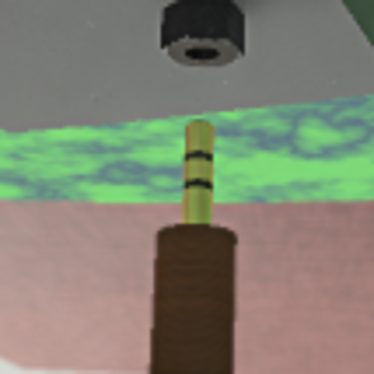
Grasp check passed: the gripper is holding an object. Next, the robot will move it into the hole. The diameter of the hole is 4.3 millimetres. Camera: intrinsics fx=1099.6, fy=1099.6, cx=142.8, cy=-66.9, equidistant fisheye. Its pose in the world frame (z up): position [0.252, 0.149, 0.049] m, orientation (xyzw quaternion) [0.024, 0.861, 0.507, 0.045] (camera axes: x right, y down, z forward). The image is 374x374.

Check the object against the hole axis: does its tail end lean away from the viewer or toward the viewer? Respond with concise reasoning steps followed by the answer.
Tip at (200, 123)
20 mm back along its center line: (194, 285)
If it were straight, that would be at (193, 287)
The difference has a component of 1.8 px toward the viewer
At about 1.6 px/mm, that's 1.8 / 1.6 = 1.1 mm
Its tail end leans asin(1.1 / 20) = 3° that way, so its tip points away from the viewer
Final answer: toward
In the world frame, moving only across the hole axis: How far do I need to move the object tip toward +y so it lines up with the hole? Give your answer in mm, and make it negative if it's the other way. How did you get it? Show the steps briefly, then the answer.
Move to the right ≈ 0.0 mm, along [-1.00, 0.05, 0.00]
Move away from the viewer ≈ -0.3 mm, along [0.05, 1.00, 0.00]
y: 0.0 × 0.05 + -0.3 × 1.0 = -0.3 mm
Final answer: -0.3
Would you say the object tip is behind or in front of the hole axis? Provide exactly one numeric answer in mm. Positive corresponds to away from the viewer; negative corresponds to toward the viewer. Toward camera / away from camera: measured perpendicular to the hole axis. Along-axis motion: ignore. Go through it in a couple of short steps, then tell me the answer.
Tip at (200, 123), hole at (202, 53)
Gap along the axis ≈ 9.0 mm
Pushed straight in, it lands at (202, 54)
Its miss has a component of 0.8 px away from the viewer
Scale that way ≈ 3.14 px/mm
Offset = 0.8 / 3.14 = 0.3 mm
Final answer: 0.3
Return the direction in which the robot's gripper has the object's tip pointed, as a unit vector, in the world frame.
[0.01, 0.06, -1.00]
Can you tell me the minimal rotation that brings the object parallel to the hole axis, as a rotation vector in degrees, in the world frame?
[-3, 0, 0]
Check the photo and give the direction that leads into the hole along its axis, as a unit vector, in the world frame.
[0.00, 0.00, -1.00]
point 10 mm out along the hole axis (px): (199, 130)
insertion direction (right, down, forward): [0.05, -0.87, 0.48]
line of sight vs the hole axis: 67°
